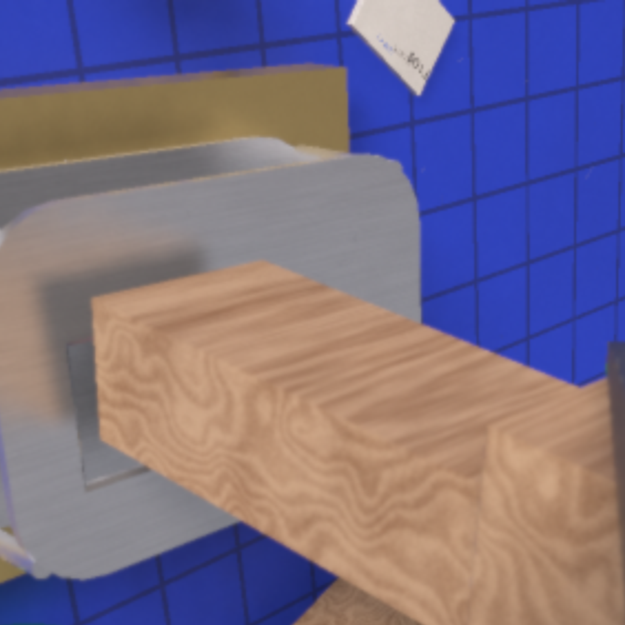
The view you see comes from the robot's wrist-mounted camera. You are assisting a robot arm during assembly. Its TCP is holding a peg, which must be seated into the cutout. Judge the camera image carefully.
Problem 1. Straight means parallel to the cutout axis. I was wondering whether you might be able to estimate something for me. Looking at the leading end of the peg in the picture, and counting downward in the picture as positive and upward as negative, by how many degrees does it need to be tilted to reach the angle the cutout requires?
+5°

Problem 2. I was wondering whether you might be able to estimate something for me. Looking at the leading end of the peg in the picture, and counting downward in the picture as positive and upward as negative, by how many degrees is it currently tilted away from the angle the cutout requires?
-5°

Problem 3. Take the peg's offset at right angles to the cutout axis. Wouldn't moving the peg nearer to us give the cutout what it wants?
No

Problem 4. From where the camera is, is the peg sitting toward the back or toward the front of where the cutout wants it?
front

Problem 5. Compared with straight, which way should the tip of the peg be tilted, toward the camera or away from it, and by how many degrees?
Away from the camera, 3°

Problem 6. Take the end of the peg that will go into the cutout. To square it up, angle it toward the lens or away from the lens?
Away from the lens

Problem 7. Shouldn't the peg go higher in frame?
No
